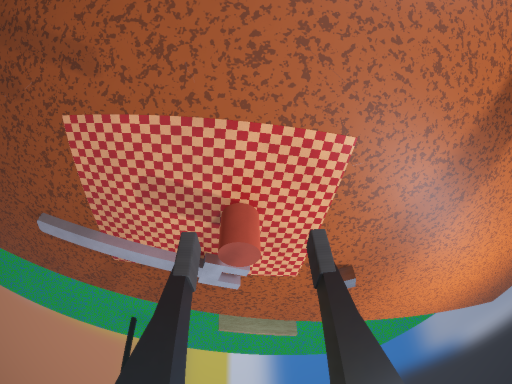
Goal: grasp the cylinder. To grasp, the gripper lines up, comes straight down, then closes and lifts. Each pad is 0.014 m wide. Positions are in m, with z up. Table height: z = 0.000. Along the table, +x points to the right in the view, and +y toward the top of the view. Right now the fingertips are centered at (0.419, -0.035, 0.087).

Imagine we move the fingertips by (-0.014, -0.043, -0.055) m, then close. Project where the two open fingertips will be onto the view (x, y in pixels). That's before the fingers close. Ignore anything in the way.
(200, 222) and (273, 220)

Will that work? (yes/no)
no
